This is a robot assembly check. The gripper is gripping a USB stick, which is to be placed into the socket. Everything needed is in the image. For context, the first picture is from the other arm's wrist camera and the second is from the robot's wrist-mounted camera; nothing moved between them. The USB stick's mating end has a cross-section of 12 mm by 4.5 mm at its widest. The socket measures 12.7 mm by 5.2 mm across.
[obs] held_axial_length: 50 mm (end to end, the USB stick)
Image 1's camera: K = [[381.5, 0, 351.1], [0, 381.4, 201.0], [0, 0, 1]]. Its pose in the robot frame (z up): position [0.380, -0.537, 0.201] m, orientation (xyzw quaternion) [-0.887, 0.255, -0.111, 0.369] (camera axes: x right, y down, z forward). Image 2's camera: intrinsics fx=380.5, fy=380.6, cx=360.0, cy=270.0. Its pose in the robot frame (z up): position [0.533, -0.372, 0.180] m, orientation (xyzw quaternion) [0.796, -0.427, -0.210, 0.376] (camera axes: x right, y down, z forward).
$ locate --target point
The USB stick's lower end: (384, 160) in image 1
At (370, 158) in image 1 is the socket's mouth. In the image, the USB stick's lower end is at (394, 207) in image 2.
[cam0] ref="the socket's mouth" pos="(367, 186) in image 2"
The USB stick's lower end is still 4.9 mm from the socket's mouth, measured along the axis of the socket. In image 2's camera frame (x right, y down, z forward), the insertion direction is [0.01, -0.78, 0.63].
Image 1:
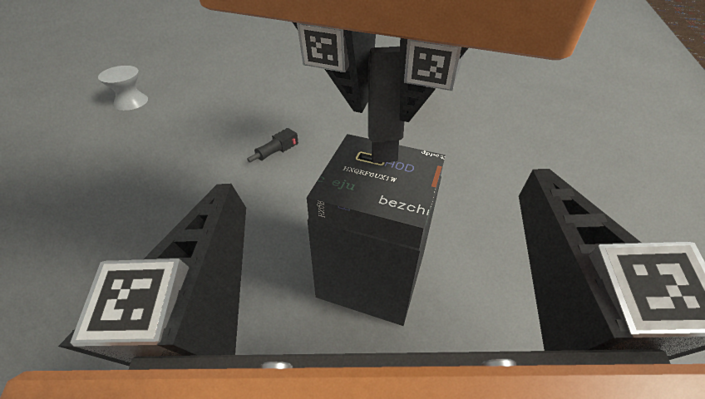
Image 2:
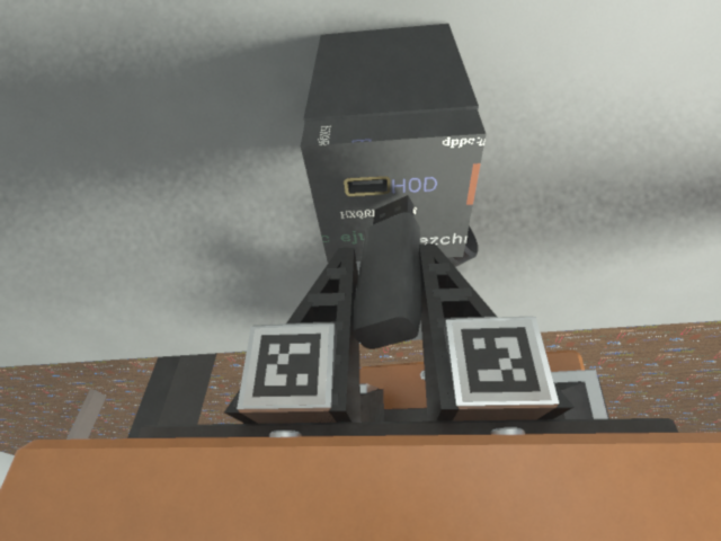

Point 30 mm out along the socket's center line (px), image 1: (373, 104)
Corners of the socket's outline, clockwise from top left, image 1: (360, 152), (384, 158), (381, 164), (357, 158)
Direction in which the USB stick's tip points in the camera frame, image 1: [0.02, 0.81, 0.58]
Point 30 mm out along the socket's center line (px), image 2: (367, 257)
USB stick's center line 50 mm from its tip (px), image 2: (385, 333)
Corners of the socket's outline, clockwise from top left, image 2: (346, 180), (387, 178), (387, 191), (348, 193)
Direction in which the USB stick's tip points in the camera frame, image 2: [0.10, -0.68, 0.72]
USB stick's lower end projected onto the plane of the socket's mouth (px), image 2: (393, 197)
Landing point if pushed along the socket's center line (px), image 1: (383, 168)

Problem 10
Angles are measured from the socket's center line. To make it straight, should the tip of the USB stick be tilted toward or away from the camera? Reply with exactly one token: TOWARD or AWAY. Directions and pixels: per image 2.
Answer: TOWARD

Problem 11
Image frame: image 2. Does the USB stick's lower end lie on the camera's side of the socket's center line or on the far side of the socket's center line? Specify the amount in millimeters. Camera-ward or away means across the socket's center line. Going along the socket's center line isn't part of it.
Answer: Far side, 4.9 mm

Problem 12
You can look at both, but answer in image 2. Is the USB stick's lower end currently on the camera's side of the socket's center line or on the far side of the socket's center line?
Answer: Far side

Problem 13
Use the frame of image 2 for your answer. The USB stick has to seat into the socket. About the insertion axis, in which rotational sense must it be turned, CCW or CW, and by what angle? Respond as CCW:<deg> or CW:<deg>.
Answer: CW:26.9

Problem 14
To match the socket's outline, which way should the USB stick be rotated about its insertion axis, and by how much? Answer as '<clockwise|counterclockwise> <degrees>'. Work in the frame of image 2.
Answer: clockwise 26.9

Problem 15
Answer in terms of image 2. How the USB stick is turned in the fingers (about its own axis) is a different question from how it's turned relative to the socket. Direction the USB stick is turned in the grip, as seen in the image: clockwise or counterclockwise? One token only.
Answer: counterclockwise

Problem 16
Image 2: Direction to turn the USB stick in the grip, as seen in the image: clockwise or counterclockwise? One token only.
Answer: clockwise

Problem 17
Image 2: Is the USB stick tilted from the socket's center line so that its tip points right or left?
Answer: Right

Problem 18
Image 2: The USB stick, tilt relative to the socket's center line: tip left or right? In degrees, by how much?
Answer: Right, 4.7°

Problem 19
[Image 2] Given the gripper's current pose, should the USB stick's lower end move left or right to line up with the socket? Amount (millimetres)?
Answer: Left, 8.2 mm

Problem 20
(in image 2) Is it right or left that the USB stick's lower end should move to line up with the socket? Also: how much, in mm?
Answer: Left, 8.2 mm

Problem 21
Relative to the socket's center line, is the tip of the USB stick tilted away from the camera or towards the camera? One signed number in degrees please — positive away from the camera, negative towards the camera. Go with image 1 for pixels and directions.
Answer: -8.8

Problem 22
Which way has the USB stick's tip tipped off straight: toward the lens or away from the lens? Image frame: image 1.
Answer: Toward the lens, by 8.8°.
